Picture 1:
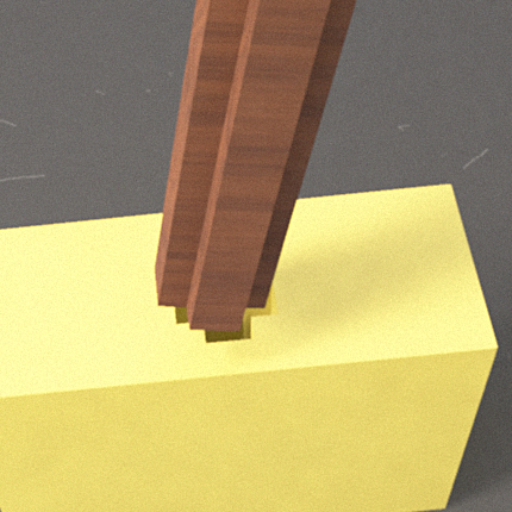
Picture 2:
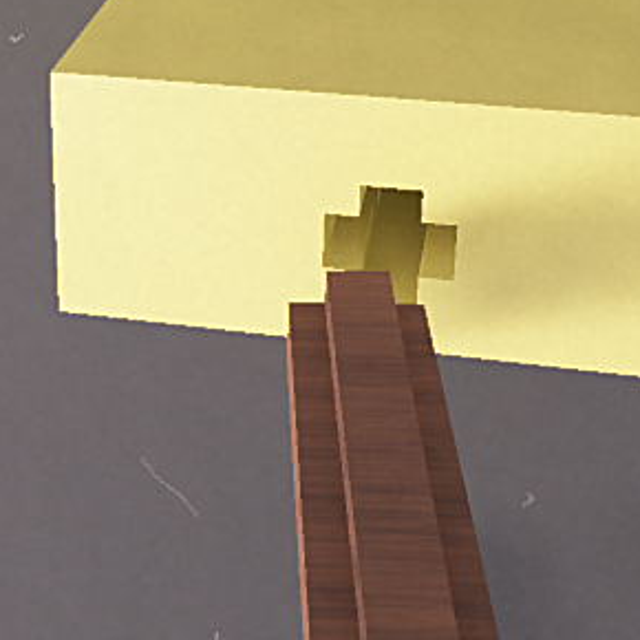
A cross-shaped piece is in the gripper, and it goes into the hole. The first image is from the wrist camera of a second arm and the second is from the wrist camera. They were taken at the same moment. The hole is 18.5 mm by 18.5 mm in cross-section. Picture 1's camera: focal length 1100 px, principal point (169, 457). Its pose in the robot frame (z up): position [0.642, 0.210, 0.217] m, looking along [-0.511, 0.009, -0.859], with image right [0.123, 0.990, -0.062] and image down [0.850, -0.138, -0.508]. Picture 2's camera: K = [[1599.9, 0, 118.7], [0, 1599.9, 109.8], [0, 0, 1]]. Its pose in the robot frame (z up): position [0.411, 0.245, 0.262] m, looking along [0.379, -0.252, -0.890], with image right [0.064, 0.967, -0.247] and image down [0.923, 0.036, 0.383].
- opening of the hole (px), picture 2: (388, 246)
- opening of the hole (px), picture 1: (224, 300)
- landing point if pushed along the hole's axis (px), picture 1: (210, 332)
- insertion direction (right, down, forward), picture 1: [0.06, 0.51, 0.86]
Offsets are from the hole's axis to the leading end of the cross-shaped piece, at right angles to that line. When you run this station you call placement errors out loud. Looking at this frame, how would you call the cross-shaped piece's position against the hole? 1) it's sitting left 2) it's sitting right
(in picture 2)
1
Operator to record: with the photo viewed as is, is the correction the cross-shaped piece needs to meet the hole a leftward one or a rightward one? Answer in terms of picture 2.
Rightward
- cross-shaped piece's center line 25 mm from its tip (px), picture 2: (368, 429)
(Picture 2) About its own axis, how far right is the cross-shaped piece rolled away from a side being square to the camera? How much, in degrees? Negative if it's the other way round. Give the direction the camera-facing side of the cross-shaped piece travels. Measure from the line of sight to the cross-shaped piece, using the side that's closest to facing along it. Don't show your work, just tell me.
9
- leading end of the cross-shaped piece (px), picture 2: (354, 326)
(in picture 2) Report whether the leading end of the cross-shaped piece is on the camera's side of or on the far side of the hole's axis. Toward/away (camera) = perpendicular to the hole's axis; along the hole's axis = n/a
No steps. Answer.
far side
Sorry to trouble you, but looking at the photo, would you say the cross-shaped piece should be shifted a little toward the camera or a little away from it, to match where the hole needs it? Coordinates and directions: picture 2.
toward
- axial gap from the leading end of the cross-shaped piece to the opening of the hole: 11.2 mm
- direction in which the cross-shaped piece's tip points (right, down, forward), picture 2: [0.07, -0.38, 0.92]
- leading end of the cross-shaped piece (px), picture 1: (208, 292)
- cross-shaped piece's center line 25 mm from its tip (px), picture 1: (232, 183)
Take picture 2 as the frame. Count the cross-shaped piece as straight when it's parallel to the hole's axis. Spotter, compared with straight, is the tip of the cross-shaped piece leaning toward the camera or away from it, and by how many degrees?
Away from the camera, 2°
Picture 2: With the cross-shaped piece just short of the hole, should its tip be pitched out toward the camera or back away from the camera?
Out toward the camera
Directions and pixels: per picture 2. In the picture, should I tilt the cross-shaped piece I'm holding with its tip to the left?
No
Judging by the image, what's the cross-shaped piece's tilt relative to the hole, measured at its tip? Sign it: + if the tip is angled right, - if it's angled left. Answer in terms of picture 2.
-10°
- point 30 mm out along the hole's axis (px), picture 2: (365, 358)
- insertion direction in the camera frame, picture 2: [0.25, -0.38, 0.89]
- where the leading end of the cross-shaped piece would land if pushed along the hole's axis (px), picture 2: (363, 287)
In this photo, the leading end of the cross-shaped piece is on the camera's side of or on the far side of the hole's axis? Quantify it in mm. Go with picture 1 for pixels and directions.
camera's side, 7.0 mm
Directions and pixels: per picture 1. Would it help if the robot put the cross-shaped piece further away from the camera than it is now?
Yes
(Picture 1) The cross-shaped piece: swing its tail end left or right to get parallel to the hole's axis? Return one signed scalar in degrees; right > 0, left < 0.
-10
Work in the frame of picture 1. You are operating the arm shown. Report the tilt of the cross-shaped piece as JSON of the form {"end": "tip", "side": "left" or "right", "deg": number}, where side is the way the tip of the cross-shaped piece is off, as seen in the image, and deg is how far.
{"end": "tip", "side": "left", "deg": 10}
